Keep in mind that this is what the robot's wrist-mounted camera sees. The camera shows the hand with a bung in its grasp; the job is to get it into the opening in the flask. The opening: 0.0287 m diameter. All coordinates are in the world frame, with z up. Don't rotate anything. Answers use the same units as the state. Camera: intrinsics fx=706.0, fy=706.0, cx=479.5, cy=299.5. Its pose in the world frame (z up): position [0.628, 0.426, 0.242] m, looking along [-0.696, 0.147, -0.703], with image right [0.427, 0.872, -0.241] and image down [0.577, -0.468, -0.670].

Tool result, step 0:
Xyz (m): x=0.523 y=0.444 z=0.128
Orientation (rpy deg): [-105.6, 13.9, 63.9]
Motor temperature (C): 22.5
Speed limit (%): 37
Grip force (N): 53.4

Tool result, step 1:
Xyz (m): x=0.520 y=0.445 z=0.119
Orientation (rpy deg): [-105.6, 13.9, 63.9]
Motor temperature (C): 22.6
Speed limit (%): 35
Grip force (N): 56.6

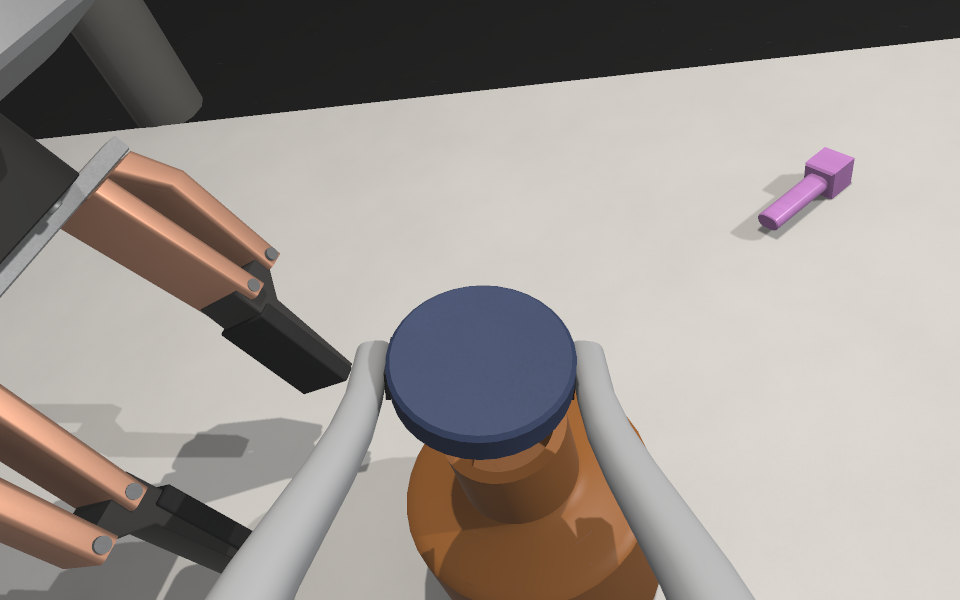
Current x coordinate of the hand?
0.520 m

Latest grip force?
56.6 N

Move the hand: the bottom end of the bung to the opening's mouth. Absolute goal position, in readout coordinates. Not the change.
x=0.506 y=0.450 z=0.090

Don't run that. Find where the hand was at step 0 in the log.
x=0.523 y=0.444 z=0.128

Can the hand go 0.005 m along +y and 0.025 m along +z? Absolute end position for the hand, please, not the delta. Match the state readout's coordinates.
x=0.520 y=0.450 z=0.144
